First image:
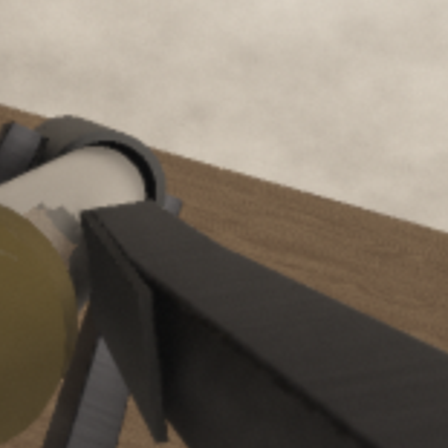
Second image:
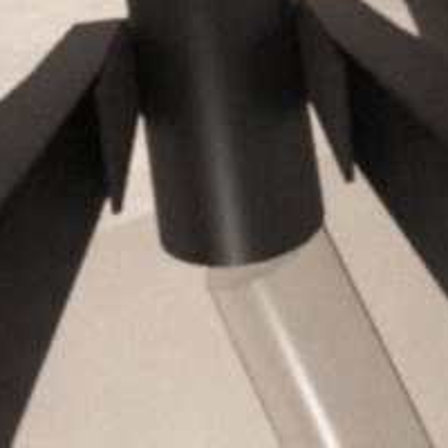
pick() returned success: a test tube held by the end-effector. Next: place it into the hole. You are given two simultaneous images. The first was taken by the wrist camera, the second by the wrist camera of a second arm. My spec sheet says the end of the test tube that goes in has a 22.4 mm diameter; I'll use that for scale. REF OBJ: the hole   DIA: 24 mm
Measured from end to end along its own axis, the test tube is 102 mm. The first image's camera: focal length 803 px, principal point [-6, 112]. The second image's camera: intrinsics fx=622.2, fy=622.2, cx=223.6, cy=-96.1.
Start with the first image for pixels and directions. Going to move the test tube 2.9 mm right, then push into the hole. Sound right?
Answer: No. Tilt the test tube's rear end 20° right, pivoting on its leading end. Then make that move, and guide it straight in.
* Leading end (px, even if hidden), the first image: [96, 194]
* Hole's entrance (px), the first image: [105, 191]
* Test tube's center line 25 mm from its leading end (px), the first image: [75, 212]
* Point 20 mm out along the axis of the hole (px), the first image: [124, 206]
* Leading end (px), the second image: [260, 242]
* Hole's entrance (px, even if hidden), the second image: [241, 220]
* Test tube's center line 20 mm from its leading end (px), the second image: [316, 359]
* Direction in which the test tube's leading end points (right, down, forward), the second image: [-0.45, -0.88, 0.16]
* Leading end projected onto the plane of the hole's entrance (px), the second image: [257, 221]
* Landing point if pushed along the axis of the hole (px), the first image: [93, 192]
